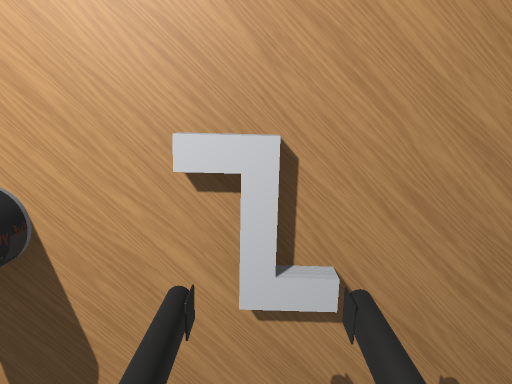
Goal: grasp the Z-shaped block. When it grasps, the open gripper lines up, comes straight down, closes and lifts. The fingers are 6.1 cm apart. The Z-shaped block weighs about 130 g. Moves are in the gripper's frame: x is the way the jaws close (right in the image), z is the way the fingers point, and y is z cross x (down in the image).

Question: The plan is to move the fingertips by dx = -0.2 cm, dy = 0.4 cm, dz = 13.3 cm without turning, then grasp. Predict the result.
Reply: It's held firmly, and lifts cleanly.

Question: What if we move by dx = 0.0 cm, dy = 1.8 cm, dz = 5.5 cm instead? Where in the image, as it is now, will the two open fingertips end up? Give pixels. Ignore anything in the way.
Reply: (212, 281) and (319, 283)
